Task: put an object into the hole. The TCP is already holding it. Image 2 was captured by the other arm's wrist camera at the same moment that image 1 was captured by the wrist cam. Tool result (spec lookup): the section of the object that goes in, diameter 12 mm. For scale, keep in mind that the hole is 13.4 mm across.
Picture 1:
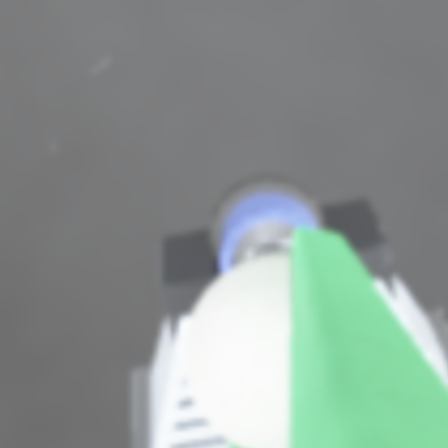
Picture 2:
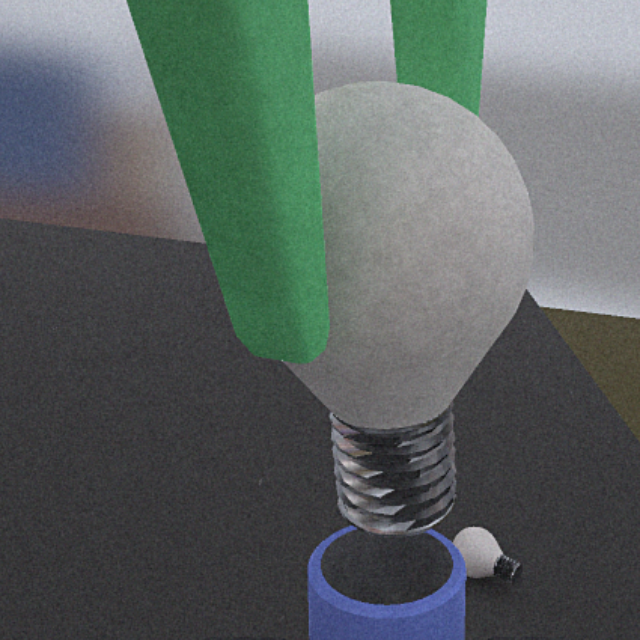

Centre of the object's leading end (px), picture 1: (282, 269)
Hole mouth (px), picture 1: (273, 260)
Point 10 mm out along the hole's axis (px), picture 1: (277, 278)
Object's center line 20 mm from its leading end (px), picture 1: (285, 329)
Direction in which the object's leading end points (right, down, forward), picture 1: [0.00, -0.21, 0.98]
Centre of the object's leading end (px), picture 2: (397, 500)
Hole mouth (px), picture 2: (386, 561)
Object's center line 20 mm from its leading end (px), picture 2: (384, 316)
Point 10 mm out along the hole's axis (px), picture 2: (386, 469)
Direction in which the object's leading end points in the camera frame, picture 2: [0.06, 0.95, 0.31]
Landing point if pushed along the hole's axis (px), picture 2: (397, 559)
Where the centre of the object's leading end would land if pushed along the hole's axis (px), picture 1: (279, 257)

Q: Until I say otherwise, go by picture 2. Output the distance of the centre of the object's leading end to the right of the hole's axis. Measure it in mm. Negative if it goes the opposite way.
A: 1.1

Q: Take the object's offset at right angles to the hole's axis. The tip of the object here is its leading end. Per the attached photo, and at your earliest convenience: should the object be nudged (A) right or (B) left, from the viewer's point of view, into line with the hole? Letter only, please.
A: B

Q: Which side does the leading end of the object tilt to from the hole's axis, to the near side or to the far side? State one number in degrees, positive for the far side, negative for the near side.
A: 7.9

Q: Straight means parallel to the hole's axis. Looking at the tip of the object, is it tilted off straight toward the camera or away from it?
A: Away

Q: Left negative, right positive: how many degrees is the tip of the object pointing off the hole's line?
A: 3.6°

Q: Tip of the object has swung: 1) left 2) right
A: 2

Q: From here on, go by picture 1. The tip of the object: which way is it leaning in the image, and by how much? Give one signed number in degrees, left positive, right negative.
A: -3.8°

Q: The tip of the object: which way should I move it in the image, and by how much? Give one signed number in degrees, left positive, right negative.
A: 3.8°
